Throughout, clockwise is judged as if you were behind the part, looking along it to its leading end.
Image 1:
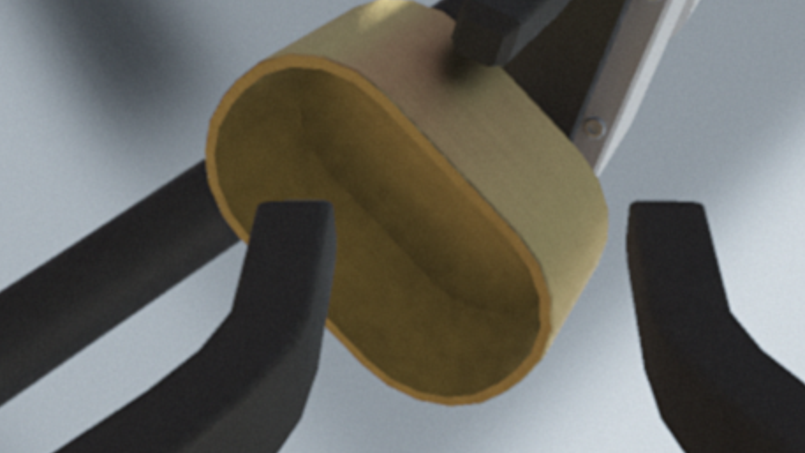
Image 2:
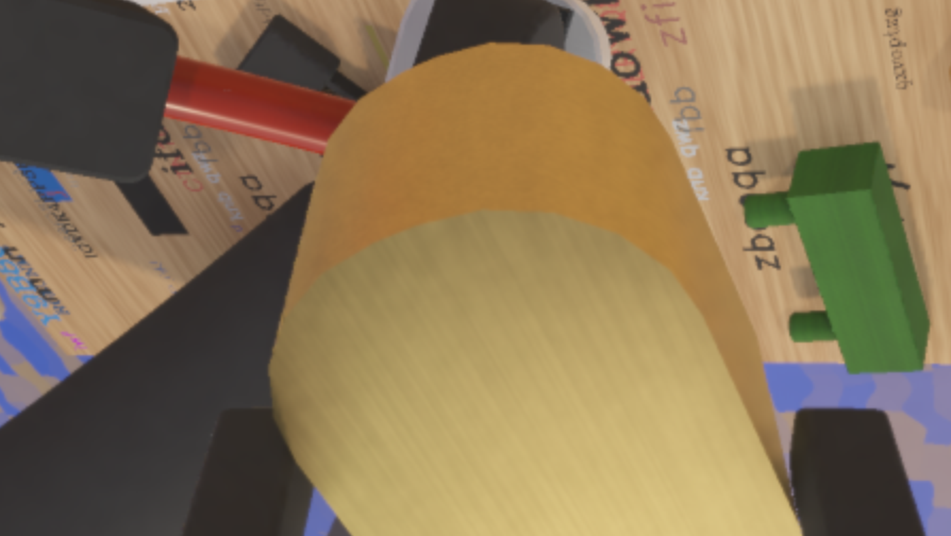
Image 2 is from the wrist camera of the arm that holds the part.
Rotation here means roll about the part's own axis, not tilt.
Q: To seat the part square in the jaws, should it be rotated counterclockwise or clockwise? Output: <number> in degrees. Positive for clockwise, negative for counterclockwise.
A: 24
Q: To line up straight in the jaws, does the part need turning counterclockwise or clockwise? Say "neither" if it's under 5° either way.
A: clockwise
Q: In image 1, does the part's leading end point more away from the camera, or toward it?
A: toward
